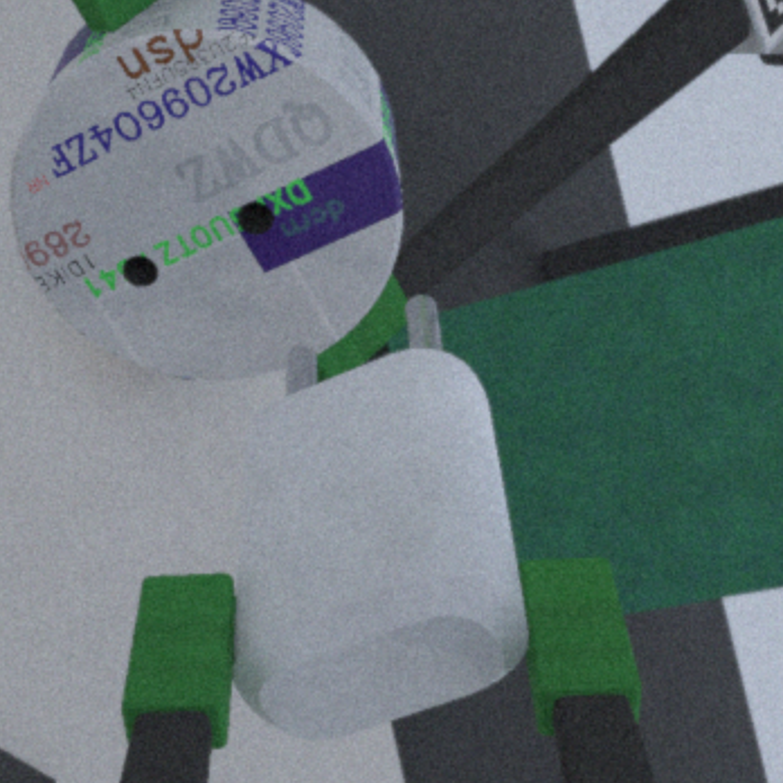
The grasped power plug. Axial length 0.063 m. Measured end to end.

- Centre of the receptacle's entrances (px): (197, 245)
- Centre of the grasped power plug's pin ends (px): (360, 330)
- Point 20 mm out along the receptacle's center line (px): (184, 318)
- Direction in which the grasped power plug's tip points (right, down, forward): [-0.03, -0.60, 0.80]
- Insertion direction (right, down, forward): [-0.02, -0.55, 0.83]
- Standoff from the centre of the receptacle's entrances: 6.5 mm
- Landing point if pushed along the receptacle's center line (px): (359, 307)
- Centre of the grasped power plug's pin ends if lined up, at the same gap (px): (193, 267)
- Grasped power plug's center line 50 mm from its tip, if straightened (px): (369, 568)
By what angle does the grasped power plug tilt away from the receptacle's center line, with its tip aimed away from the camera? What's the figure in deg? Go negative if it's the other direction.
-3
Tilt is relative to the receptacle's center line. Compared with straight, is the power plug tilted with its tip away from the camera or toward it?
It's tilted with its tip toward the camera.
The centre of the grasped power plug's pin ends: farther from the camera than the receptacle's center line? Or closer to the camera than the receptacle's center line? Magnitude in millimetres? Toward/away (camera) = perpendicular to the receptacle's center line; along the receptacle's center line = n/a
Farther, 8.6 mm
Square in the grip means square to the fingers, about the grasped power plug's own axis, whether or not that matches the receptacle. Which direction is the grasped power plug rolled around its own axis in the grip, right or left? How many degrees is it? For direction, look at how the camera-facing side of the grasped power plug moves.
Left, 24°
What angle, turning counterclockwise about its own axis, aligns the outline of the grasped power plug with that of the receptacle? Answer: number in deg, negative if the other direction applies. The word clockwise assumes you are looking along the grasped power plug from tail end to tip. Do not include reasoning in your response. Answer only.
0
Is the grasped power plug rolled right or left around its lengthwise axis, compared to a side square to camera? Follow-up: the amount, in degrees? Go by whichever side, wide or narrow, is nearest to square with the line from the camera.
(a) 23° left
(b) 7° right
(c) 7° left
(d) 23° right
a
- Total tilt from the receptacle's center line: 4°
